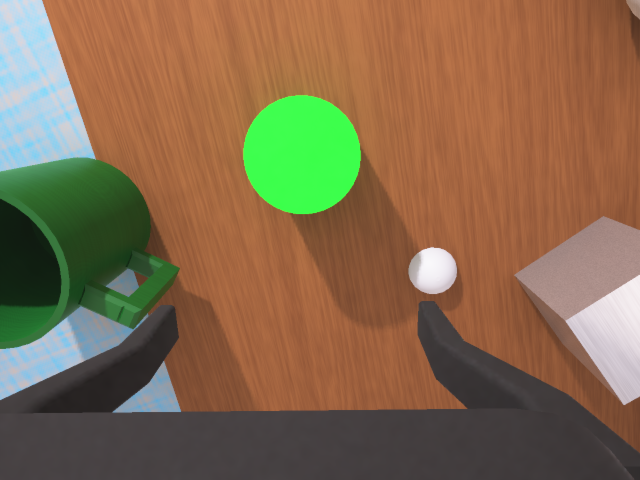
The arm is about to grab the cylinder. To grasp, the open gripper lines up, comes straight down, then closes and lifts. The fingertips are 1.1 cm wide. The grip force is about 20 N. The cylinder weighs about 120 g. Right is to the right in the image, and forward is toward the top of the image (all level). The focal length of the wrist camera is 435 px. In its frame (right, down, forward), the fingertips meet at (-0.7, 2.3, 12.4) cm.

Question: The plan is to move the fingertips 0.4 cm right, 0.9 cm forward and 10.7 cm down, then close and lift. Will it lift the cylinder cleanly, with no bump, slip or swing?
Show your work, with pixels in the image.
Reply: Open fingertips: (251, 208) and (384, 205)
Their height above the table: 4.3 cm
Way in: clear.
The fingers overlap it by 1.4 cm from their tips.
They meet a corner or a slope.
That's too steep for friction to hold.
Answer: No

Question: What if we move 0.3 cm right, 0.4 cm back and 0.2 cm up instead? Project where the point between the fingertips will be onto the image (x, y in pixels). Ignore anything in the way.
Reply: (307, 335)

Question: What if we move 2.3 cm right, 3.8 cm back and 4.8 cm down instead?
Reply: (360, 349)

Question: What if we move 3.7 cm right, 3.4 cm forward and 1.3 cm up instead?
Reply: (450, 215)
